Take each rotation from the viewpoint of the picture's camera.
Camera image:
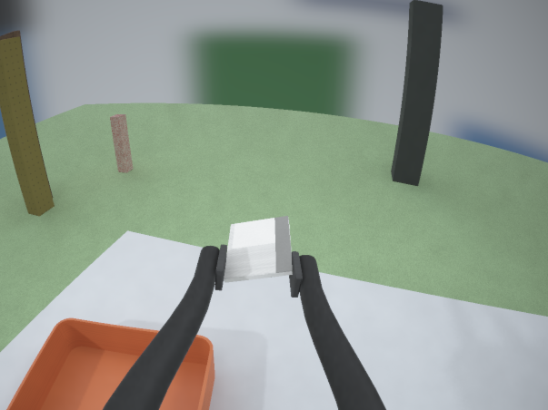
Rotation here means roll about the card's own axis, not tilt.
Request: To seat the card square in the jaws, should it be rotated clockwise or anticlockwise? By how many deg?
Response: 17 deg clockwise
